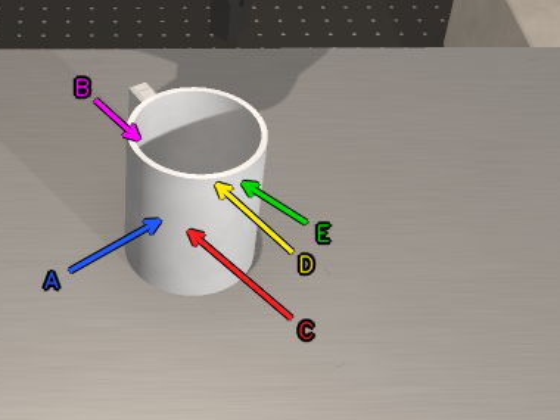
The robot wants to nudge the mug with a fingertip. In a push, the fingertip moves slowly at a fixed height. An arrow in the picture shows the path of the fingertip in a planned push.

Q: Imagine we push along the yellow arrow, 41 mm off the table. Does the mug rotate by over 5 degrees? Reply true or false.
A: true
